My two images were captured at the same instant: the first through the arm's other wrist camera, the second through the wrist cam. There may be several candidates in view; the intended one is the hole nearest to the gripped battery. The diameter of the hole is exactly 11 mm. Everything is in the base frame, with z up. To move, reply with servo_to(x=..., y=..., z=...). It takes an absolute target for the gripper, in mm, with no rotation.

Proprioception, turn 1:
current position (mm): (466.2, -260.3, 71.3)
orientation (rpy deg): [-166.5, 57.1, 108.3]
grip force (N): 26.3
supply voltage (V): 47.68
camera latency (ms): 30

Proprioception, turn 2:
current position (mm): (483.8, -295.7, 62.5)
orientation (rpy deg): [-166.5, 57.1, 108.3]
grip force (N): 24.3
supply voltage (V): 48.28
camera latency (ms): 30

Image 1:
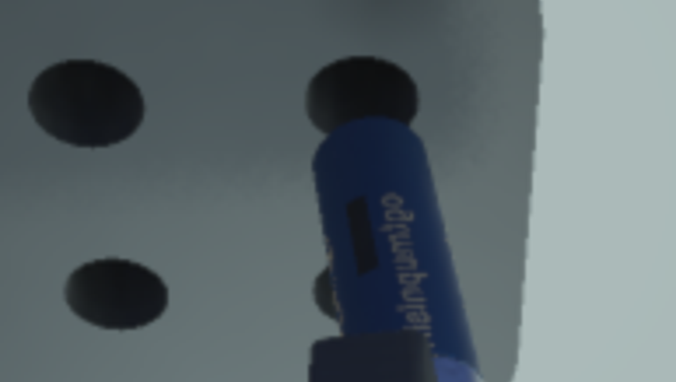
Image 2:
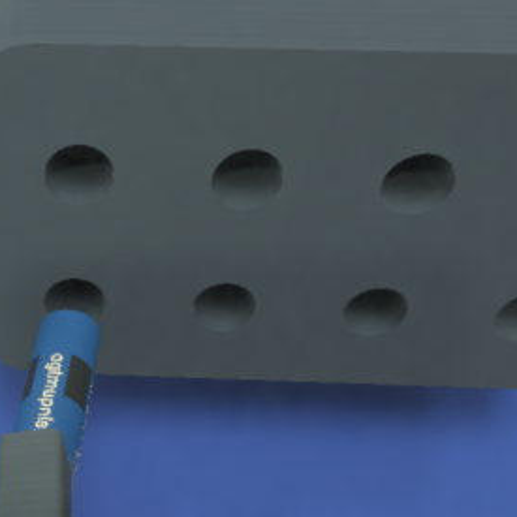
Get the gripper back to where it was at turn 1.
servo_to(x=466.2, y=-260.3, z=71.3)
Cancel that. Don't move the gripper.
servo_to(x=483.8, y=-295.7, z=62.5)
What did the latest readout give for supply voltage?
48.28 V
